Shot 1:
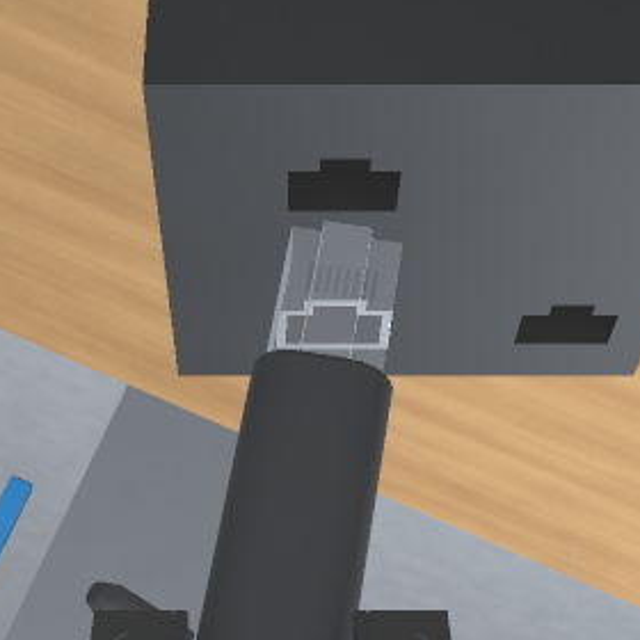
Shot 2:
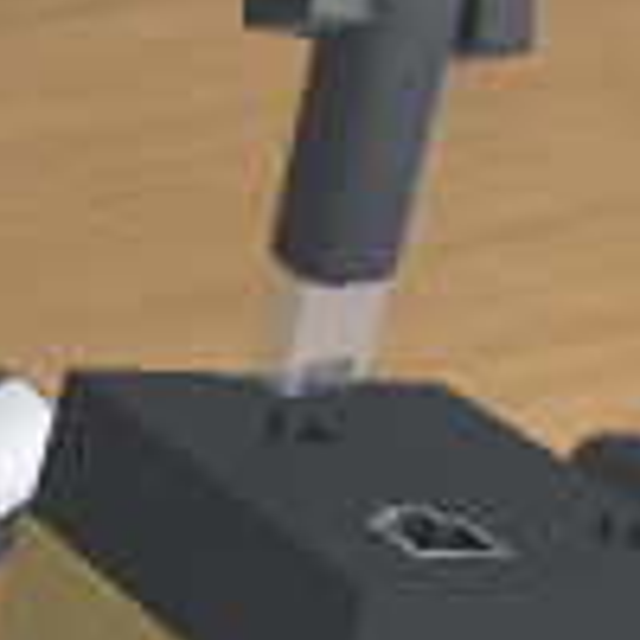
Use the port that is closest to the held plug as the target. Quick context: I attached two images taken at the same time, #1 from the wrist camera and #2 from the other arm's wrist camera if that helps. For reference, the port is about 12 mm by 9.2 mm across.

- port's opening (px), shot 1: [343, 191]
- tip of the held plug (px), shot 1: [346, 248]
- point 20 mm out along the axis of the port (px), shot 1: [349, 351]
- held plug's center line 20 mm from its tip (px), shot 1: [314, 422]
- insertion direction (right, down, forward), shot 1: [0.00, -0.84, 0.54]
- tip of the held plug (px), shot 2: [305, 377]
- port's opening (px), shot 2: [284, 428]
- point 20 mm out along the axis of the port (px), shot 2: [332, 269]
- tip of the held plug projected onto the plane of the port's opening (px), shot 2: [289, 431]
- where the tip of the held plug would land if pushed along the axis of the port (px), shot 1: [344, 196]

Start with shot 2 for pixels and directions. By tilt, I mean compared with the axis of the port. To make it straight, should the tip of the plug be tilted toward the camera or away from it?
The tip should be tilted 11.5° toward the camera.

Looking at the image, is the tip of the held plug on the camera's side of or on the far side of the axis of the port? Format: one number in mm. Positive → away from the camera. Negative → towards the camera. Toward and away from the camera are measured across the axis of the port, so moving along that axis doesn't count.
-0.5

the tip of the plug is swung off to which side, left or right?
right

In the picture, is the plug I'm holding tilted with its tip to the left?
No

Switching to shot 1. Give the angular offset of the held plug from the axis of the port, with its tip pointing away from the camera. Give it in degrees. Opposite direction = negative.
-5.4
